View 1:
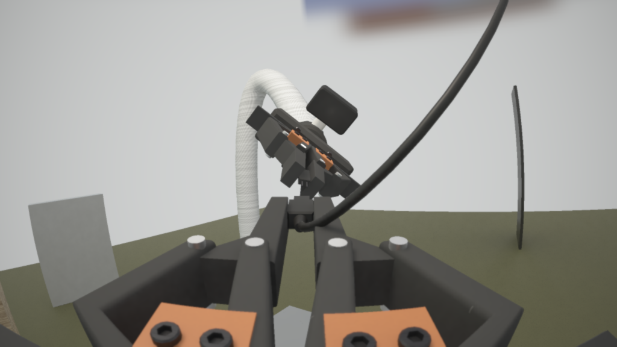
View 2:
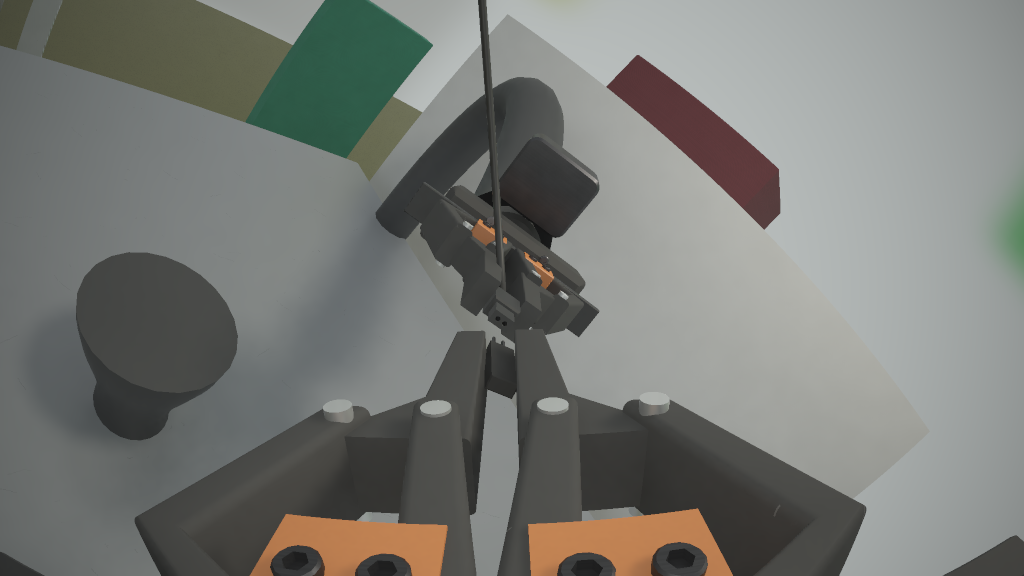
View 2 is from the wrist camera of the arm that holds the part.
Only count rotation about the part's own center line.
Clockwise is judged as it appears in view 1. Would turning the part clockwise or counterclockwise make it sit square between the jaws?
clockwise
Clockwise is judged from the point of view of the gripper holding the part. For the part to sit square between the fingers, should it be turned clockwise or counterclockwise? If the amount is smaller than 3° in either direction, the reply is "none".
counterclockwise
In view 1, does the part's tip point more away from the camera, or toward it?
toward
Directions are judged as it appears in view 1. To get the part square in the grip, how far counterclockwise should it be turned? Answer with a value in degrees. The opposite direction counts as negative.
-27
